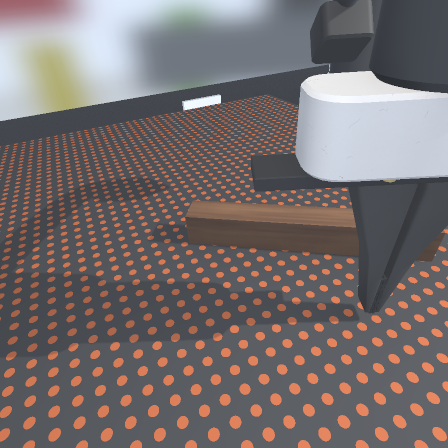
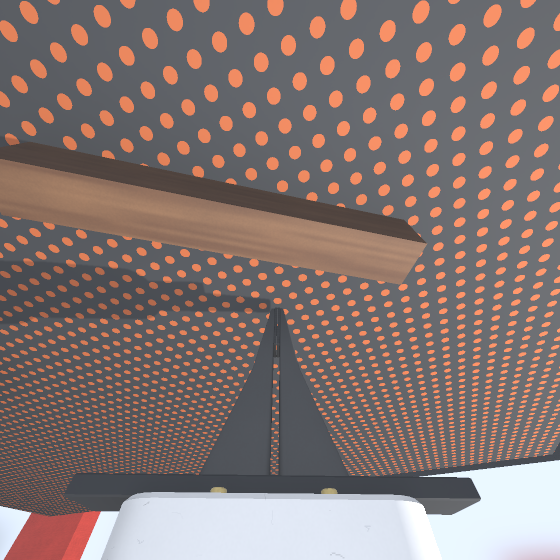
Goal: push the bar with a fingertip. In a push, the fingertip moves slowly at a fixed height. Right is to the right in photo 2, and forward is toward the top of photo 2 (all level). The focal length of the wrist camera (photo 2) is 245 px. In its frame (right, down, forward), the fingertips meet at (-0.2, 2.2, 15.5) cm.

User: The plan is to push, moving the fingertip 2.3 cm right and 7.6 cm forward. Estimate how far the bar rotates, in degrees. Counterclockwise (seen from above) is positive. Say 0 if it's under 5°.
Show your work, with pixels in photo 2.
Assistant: The push goes from (277, 314) to (327, 192).
In photo 2, it goes mostly up.
The center of mass is at (227, 217). Projected to the push's height, it's at (229, 212).
The push's line passes right of the center of mass.
Pushing up, right of the center of mass, turns it counterclockwise.
Answer: 22

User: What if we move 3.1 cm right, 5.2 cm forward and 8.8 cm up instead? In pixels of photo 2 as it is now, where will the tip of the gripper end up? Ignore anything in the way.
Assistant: (411, 431)
